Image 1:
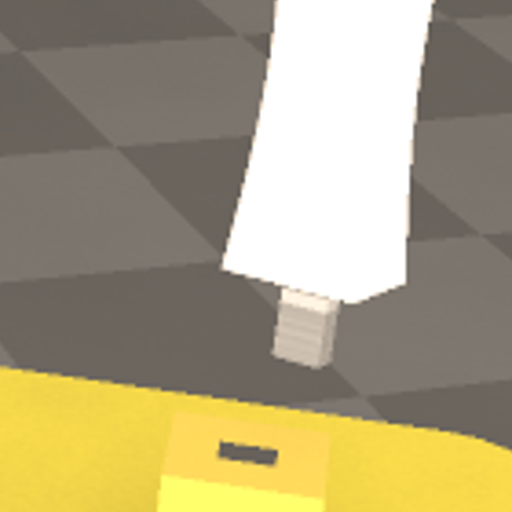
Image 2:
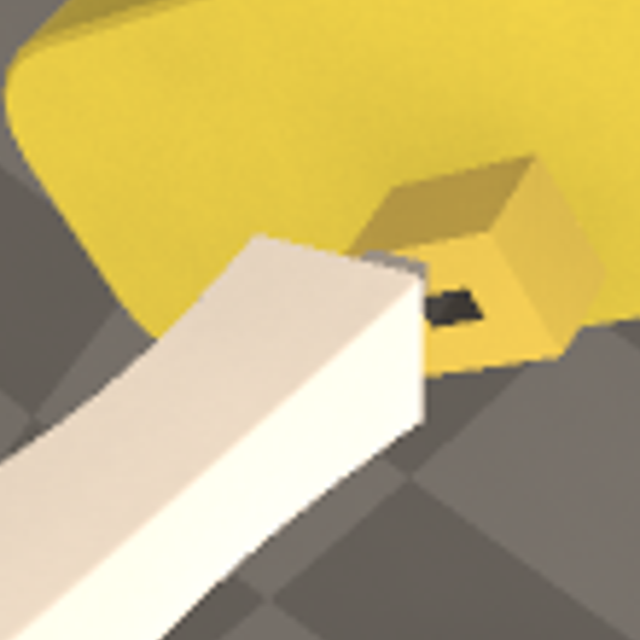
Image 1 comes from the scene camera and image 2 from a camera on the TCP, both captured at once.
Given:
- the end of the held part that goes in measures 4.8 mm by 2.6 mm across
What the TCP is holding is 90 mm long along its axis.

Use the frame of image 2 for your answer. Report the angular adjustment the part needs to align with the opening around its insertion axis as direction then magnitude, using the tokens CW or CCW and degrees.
CCW 24.0
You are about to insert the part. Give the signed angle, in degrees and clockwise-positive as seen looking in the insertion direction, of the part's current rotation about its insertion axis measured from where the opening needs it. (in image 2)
+24.0°
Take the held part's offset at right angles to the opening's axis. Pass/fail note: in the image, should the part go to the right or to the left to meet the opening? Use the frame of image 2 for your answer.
To the right
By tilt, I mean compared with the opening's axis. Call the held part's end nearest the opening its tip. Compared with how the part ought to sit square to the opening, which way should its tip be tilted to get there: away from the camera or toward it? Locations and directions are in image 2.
Toward it
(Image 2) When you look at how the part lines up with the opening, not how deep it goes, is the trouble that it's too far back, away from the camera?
No
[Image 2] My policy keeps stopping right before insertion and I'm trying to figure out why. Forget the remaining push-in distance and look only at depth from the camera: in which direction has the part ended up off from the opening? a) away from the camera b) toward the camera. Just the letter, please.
b
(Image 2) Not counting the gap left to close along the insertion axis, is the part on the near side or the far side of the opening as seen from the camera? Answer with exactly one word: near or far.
near
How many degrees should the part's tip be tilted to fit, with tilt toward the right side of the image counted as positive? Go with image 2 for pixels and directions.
-8.6°
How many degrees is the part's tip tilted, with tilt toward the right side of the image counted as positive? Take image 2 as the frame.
8.6°
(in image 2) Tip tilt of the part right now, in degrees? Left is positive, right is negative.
-8.6°
